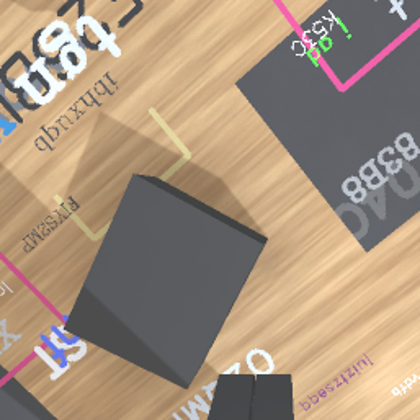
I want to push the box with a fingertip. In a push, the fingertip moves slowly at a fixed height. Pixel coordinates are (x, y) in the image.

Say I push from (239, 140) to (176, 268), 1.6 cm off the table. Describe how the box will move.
It slides along with almost no turn.
